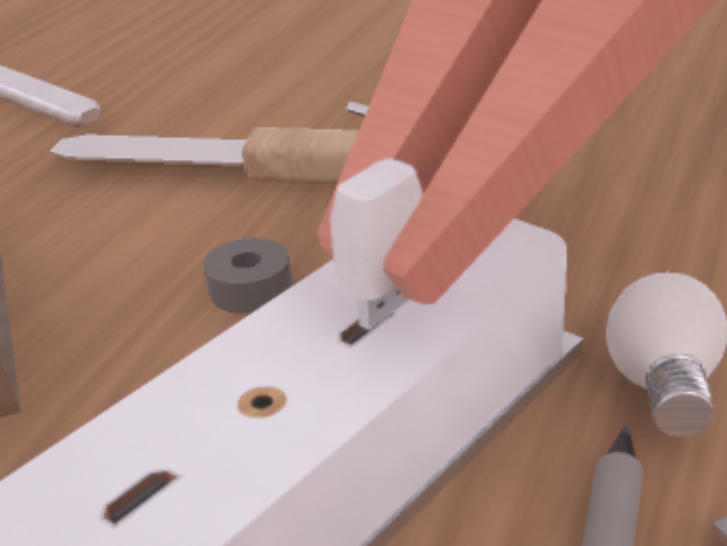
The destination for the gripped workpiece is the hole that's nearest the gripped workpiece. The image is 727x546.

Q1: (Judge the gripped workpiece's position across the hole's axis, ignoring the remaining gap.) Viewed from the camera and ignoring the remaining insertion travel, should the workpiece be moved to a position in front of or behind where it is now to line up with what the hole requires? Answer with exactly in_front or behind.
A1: behind
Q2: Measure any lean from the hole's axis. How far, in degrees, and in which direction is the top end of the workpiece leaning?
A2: 2° to the right
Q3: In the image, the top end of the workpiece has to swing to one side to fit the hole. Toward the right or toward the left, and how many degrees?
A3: Toward the left, 2°
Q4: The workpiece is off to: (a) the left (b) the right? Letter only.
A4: b
